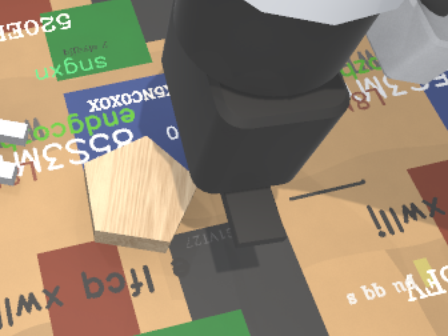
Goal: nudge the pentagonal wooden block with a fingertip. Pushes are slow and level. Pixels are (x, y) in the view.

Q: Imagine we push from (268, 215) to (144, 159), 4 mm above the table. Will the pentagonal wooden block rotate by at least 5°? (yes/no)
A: yes
